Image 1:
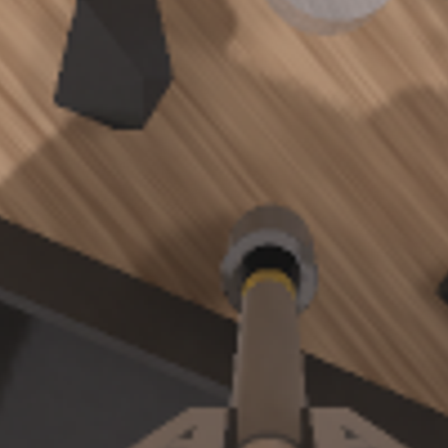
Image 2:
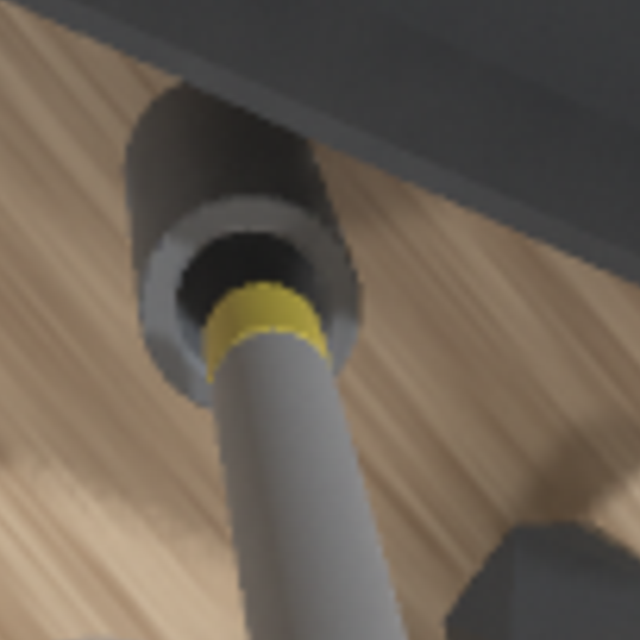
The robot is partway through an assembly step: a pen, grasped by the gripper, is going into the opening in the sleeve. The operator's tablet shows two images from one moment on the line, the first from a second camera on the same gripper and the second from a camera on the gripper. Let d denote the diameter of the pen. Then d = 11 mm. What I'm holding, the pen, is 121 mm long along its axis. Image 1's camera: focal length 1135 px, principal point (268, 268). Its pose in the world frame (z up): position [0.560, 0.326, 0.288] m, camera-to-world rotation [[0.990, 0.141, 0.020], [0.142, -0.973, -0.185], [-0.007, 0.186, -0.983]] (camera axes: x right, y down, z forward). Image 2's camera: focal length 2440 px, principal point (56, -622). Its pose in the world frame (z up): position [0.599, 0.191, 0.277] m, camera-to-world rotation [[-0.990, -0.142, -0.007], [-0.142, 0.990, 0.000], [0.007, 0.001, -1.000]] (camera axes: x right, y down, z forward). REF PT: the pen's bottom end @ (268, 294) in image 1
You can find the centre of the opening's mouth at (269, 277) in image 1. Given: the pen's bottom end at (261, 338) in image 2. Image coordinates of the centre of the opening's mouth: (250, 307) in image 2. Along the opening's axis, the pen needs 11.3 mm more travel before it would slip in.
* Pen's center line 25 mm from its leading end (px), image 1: (268, 321)
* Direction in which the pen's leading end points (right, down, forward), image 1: [0.00, -0.19, 0.98]
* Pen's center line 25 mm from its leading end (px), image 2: (287, 459)
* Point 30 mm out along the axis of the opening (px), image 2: (281, 443)
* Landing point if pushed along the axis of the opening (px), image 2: (251, 292)
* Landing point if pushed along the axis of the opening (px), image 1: (269, 283)

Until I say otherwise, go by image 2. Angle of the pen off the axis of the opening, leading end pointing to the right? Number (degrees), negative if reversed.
0

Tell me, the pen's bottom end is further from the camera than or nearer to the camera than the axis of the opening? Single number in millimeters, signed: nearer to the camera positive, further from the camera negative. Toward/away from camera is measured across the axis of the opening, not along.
1.4

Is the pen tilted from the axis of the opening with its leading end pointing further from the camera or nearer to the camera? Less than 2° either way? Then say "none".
none

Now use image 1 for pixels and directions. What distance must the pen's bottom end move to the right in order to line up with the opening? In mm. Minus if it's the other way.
0.1
